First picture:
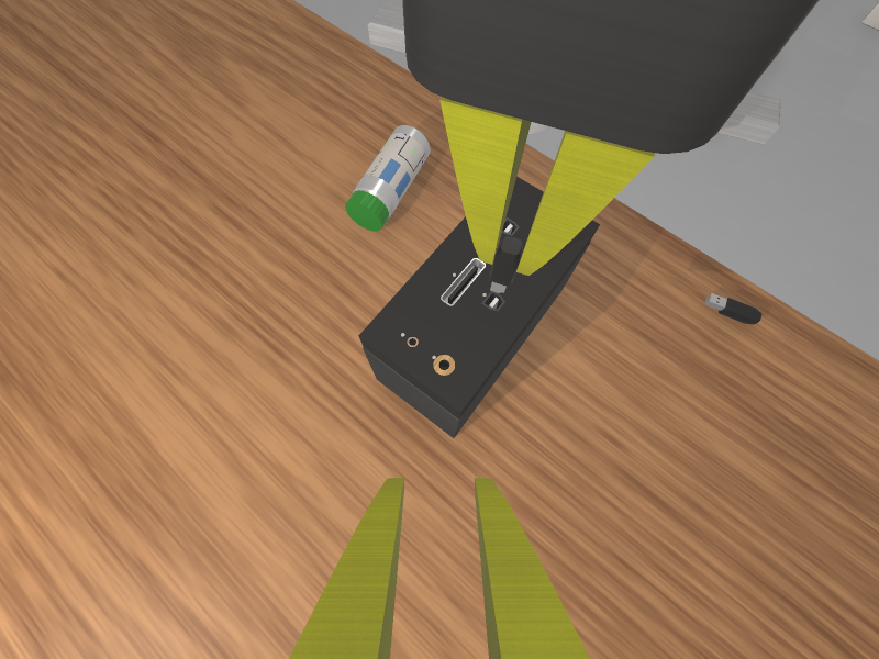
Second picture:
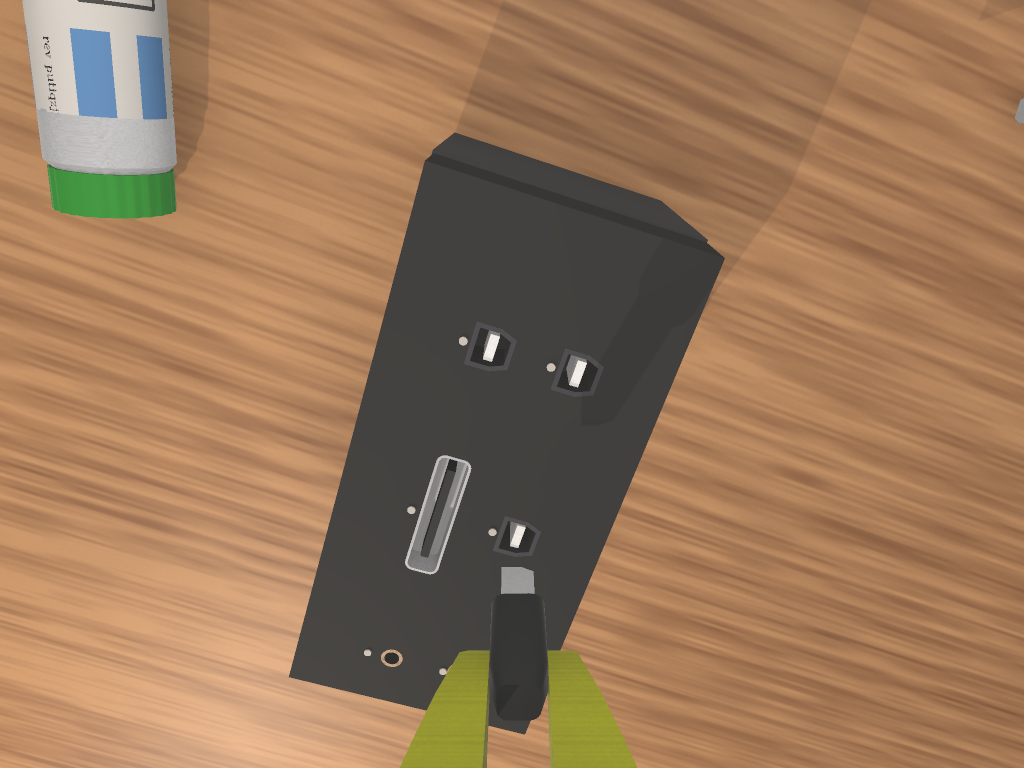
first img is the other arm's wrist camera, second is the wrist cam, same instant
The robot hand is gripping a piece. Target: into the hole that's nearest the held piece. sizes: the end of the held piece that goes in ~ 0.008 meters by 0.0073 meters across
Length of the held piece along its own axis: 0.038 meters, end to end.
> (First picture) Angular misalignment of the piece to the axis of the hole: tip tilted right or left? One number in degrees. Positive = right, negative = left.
0

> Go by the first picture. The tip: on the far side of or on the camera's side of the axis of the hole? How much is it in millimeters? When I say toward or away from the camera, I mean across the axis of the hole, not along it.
0 mm

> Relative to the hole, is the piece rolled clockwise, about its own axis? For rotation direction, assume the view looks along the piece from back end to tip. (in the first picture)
No

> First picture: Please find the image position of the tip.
(498, 286)

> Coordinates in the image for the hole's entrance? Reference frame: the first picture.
(494, 301)

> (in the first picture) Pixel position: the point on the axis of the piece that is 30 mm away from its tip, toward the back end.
(508, 254)

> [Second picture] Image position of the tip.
(517, 580)

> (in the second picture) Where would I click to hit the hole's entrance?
(517, 538)

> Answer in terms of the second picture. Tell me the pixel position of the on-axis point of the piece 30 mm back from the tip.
(518, 673)

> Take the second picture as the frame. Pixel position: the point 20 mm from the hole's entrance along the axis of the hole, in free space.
(517, 586)

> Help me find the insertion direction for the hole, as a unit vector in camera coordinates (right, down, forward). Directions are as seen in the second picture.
[0.00, -0.37, 0.93]

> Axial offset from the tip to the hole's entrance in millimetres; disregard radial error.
18 mm

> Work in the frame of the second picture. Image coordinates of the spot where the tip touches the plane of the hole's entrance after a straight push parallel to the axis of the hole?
(517, 538)

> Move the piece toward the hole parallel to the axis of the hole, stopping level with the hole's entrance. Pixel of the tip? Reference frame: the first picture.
(494, 301)

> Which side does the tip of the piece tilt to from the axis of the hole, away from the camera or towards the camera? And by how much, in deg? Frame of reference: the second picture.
0°
